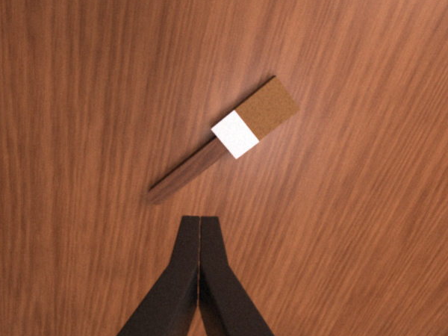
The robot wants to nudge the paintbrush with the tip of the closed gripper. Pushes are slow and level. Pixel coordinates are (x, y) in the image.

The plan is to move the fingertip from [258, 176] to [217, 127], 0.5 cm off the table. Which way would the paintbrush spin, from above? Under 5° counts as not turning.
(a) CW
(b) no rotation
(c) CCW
c
